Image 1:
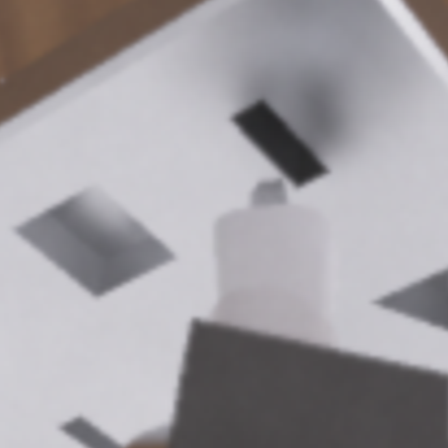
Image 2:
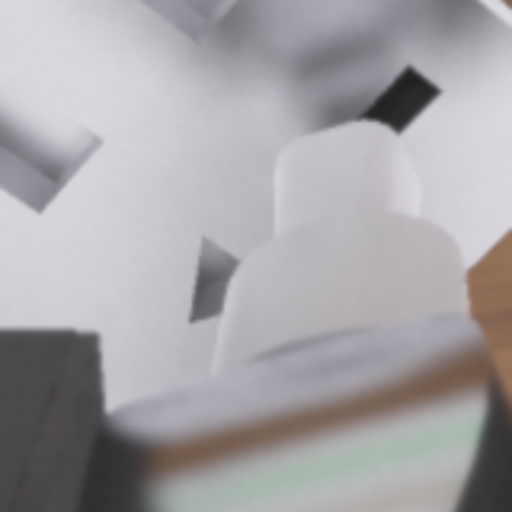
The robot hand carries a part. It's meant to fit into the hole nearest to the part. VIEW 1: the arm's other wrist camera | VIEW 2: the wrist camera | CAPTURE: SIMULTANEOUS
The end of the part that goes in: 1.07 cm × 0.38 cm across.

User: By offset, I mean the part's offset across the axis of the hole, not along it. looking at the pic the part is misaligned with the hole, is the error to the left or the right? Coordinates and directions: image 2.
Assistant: to the left

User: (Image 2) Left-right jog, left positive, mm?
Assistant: -4.4 mm

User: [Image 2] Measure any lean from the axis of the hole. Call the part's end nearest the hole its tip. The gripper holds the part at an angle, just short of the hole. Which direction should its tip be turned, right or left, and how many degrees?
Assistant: Left, 2 degrees

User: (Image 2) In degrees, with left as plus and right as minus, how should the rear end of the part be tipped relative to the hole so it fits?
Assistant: -2°

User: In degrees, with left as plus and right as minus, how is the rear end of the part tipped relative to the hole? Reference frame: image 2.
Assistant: +2°

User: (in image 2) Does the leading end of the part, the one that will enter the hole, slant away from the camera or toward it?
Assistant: toward

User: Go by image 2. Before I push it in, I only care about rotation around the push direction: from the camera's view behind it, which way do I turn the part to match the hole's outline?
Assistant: Counterclockwise

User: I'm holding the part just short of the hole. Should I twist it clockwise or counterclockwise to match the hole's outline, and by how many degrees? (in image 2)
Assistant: Counterclockwise, 29 degrees.

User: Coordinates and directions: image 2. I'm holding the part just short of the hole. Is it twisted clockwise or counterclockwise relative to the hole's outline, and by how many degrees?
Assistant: Clockwise, 29 degrees.
